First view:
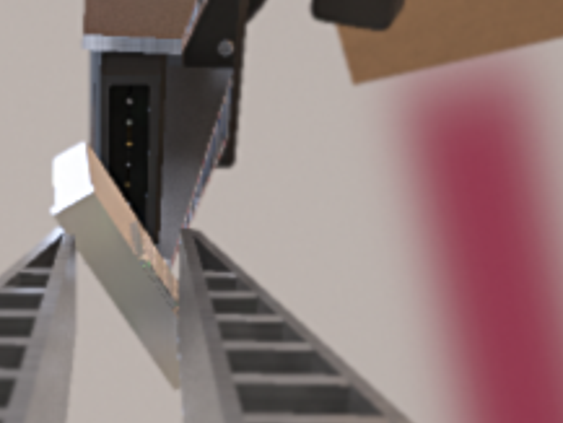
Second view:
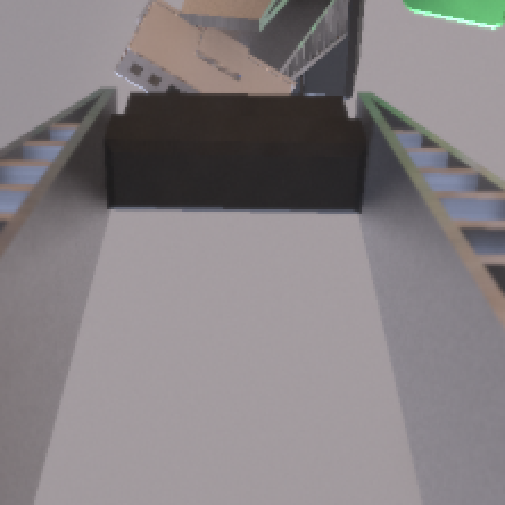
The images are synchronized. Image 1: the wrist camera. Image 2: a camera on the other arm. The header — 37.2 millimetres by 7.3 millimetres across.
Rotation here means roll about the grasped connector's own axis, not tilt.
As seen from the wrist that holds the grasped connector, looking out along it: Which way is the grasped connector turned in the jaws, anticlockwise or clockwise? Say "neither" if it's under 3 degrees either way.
Anticlockwise

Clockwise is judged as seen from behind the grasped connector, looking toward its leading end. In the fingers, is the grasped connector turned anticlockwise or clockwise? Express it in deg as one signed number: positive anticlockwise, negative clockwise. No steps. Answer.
31.4

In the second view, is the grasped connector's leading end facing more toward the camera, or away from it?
Toward
